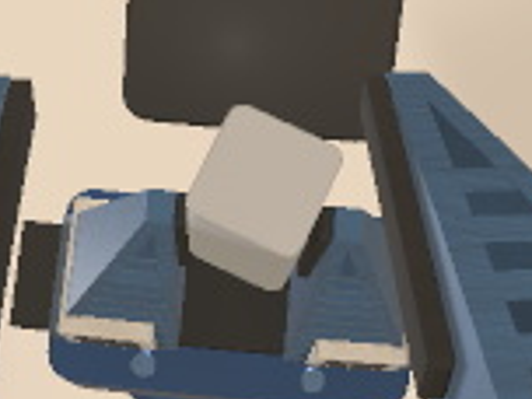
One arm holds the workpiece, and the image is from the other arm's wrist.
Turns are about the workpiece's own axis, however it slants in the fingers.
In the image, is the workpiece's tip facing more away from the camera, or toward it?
toward
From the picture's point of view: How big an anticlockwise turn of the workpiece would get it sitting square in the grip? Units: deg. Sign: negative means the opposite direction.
20
